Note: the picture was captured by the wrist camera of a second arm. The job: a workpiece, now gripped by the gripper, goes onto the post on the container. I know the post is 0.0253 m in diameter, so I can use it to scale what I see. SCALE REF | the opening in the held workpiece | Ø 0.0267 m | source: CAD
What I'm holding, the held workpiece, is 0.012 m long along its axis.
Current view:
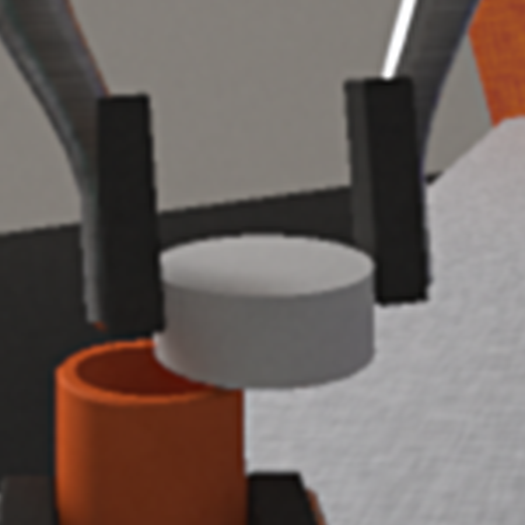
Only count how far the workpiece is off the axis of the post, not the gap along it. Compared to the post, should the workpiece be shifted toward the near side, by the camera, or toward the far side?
Toward the near side, 4.4 mm.
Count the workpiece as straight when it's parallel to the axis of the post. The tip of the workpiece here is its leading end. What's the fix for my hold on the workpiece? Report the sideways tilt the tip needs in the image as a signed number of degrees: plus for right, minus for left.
-2°
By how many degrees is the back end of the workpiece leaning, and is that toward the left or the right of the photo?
2°, toward the left.
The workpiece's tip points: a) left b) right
b
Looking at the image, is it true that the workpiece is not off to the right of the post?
No
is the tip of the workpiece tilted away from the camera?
yes
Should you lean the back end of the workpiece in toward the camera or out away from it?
away
